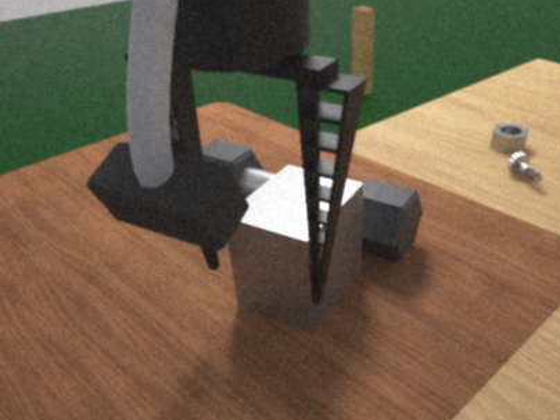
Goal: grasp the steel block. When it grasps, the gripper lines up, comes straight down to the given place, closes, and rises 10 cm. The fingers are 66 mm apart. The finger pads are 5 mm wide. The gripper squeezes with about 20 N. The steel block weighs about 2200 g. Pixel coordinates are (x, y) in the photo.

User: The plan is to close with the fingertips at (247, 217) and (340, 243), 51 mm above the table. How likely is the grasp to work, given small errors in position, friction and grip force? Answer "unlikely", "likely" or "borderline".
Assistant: borderline
